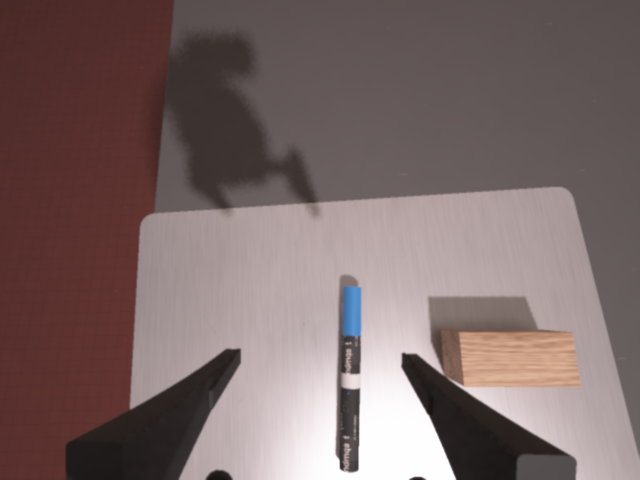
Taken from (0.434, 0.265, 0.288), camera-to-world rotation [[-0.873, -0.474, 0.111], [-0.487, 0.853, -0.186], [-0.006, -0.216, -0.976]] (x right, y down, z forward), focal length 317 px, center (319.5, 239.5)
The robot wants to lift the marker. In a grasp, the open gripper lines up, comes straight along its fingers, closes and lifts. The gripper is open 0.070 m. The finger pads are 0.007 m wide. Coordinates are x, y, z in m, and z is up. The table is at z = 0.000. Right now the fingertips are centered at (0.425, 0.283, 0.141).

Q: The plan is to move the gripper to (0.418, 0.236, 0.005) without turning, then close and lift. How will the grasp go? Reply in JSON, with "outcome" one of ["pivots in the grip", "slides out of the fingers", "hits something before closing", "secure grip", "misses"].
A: {"outcome": "secure grip"}
